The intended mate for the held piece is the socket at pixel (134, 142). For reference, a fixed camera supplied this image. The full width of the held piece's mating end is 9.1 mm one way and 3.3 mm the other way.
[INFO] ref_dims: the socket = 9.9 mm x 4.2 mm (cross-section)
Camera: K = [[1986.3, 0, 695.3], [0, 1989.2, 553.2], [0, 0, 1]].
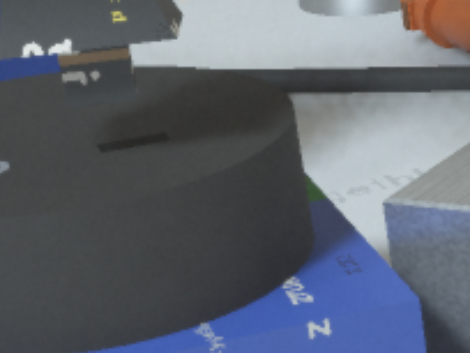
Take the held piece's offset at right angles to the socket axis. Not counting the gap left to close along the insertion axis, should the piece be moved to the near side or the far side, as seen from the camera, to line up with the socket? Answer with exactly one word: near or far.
far

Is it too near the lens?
Yes

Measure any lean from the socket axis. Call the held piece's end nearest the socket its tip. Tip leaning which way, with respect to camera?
Toward the camera.

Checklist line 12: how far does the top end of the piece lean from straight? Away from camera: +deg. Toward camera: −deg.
3°

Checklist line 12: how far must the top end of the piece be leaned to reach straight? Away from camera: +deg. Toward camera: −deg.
-3°

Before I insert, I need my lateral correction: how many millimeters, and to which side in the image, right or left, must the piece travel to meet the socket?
2.8 mm, right
